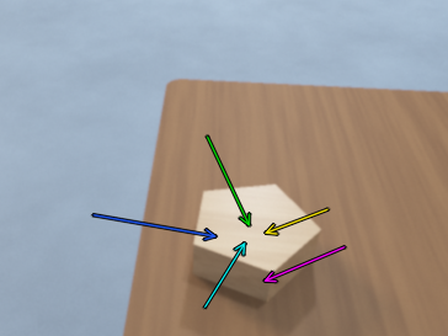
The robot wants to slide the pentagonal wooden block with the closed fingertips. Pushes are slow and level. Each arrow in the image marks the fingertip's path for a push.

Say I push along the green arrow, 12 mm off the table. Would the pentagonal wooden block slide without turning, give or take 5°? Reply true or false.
true
